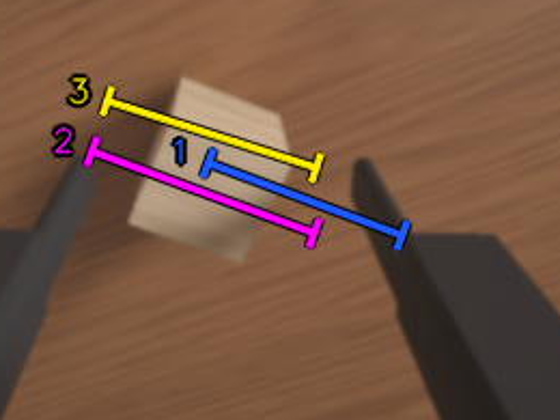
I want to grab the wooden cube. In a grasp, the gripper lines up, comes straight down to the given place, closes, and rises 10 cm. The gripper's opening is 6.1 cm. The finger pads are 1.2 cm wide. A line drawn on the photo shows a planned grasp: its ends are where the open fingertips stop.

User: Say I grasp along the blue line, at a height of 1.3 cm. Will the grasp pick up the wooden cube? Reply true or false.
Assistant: false
